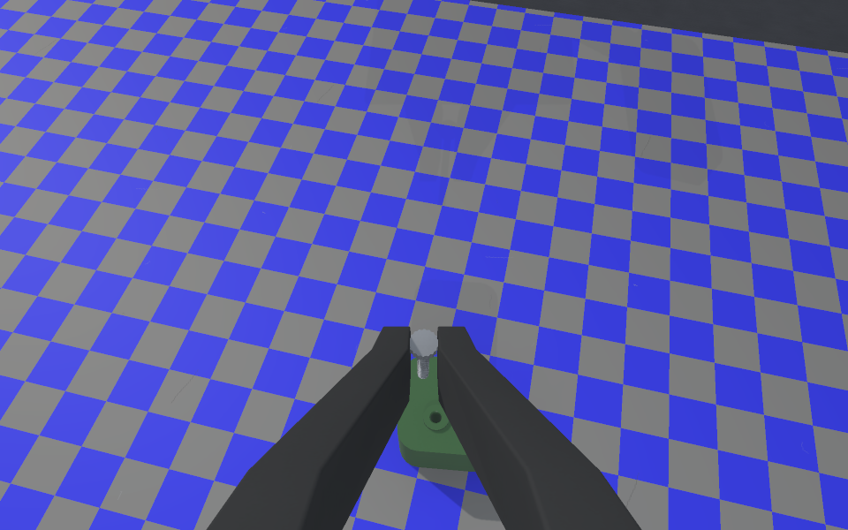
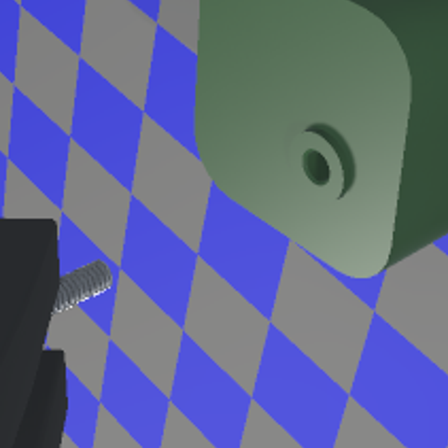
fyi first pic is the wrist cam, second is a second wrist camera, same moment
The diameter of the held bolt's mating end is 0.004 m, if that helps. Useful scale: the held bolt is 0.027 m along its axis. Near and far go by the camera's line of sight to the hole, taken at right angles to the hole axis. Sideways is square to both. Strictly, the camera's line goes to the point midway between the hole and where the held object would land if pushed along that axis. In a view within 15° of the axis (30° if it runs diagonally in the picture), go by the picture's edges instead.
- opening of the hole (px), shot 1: [436, 417]
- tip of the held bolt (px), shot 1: [423, 374]
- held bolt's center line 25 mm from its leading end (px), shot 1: [423, 344]
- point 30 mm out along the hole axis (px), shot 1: [437, 390]
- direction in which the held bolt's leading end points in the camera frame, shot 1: [-0.01, 0.53, 0.85]
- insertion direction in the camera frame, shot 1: [0.00, 0.53, 0.85]
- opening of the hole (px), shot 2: [315, 167]
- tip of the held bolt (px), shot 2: [103, 273]
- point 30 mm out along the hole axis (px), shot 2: [143, 250]
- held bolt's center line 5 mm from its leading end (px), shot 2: [71, 288]
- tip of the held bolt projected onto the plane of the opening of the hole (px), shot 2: [287, 185]
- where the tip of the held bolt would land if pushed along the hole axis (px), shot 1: [423, 403]

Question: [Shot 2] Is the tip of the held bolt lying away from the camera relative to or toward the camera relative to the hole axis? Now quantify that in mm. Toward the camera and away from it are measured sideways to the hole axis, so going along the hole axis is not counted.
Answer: away, 7.5 mm

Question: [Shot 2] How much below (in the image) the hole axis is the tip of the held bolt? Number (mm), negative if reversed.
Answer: 0.5

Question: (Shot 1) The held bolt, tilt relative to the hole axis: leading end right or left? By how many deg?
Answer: left, 0.5°
